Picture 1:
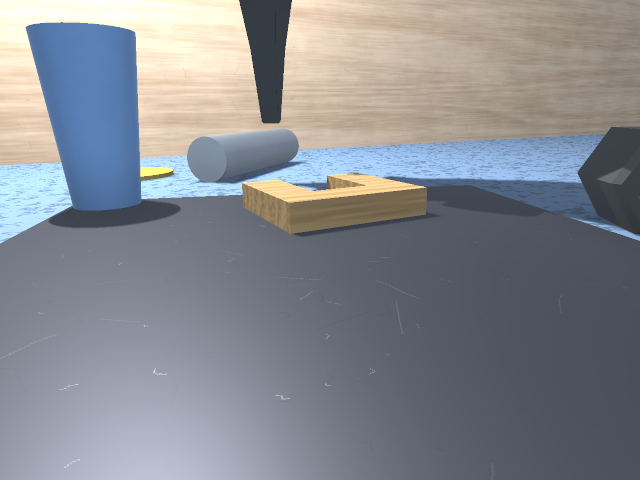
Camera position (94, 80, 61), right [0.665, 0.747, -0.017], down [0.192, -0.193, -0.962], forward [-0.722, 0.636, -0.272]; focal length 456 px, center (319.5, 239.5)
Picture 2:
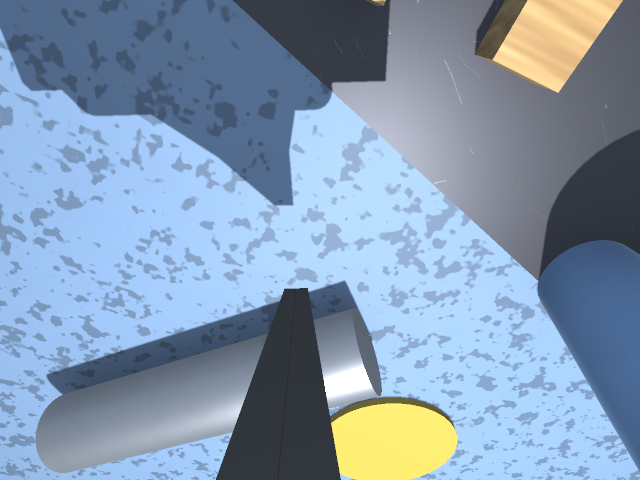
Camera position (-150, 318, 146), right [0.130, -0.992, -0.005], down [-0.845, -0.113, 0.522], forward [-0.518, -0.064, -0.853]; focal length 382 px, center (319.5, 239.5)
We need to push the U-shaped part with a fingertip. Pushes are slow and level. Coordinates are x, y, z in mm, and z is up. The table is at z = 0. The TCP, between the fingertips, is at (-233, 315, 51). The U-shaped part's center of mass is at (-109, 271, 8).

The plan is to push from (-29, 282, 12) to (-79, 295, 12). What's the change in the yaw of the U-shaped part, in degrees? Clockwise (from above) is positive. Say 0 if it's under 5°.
-14
